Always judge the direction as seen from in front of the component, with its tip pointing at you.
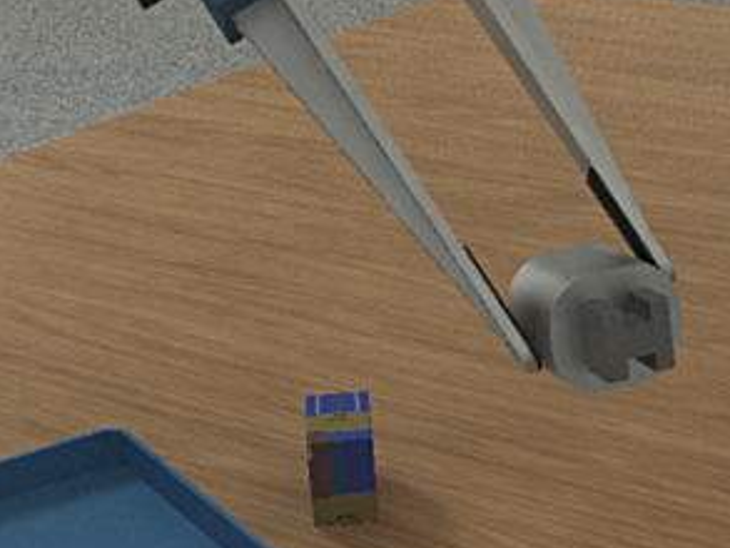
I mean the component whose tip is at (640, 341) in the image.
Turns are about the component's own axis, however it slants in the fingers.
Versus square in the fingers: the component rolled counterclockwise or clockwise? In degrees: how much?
clockwise, 21°

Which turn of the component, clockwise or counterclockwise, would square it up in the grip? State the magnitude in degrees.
counterclockwise, 21°
